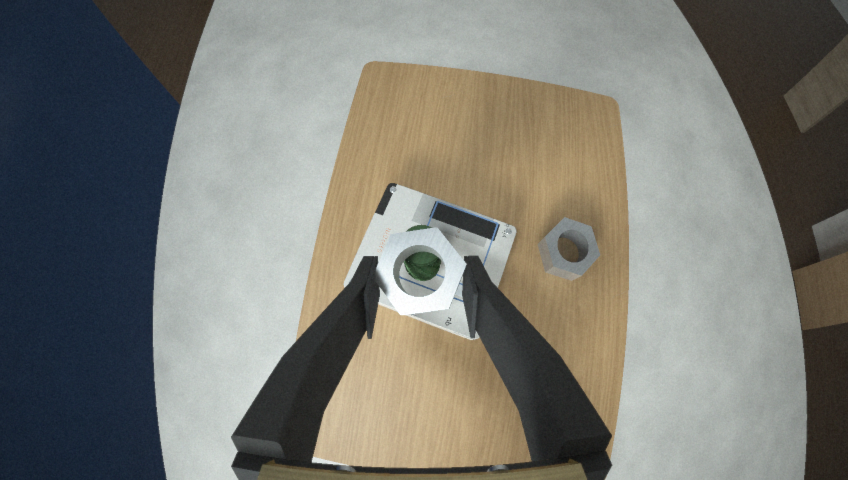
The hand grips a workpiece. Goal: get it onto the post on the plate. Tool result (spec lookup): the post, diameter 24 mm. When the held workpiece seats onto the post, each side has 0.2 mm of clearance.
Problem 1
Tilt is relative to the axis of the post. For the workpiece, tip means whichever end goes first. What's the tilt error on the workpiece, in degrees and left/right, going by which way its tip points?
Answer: 4° right
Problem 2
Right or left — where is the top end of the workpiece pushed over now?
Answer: It is pushed over to the left.
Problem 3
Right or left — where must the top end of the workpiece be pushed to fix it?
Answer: It must be pushed to the right.
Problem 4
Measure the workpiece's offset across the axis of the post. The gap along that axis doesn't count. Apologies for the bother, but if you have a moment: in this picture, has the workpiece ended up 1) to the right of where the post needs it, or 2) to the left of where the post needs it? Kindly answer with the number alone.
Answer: 1
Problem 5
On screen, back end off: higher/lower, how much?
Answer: Lower, 6°
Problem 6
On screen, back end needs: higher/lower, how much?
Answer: Higher, 6°
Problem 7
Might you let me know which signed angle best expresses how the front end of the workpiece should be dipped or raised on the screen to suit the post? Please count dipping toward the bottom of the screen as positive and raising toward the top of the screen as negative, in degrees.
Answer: +6°
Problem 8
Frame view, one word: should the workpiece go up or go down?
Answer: up
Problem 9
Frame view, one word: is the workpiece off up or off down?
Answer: down
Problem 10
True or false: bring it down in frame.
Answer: False
